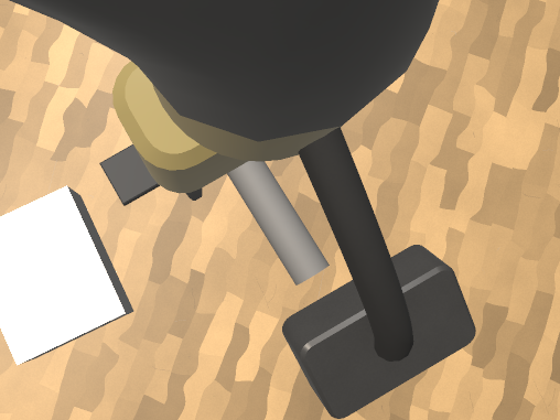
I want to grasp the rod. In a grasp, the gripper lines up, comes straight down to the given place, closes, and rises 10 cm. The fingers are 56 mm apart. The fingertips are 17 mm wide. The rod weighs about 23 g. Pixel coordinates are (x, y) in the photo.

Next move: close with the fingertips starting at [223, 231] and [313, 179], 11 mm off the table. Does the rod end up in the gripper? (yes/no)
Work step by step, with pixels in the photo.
Way in: clear.
The fingers overlap it by 10 mm from their tips.
Width at the pads: 20 mm
Once gripped, the pads press on it about 5° from head-on.
Weight: about 23 g
Center of mass: [274, 214], 6 mm horizontally from the middle of where it's gripped
The pads can hold that.
Answer: yes
